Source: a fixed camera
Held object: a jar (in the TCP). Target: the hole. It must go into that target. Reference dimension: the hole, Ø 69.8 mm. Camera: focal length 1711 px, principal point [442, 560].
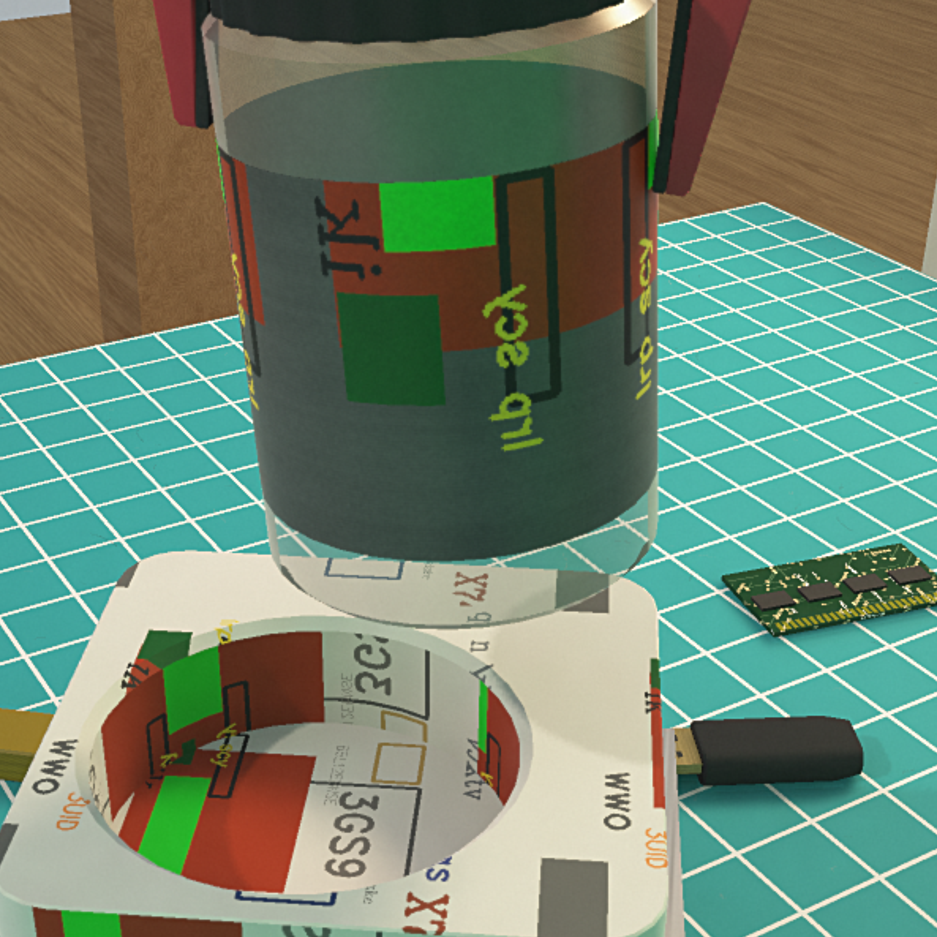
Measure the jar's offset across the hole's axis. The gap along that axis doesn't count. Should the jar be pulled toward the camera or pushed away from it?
pulled
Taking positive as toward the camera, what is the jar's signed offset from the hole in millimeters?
-8 mm
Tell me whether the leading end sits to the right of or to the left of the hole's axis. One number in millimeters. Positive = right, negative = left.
25
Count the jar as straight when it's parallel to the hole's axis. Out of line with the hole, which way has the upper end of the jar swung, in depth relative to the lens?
Away from the lens
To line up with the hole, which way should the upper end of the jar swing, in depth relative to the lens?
Toward the lens
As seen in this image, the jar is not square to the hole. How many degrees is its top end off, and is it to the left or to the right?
4 degrees, to the left
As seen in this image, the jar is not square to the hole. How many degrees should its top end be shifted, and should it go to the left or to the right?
4 degrees, to the right
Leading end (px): [463, 533]
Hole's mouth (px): [305, 739]
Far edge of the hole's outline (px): [312, 621]
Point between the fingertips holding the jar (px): [429, 155]
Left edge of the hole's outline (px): [89, 742]
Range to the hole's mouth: 28.0 cm
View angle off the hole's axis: 53°
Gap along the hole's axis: 34 mm
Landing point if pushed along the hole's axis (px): [460, 708]
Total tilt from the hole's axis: 4°
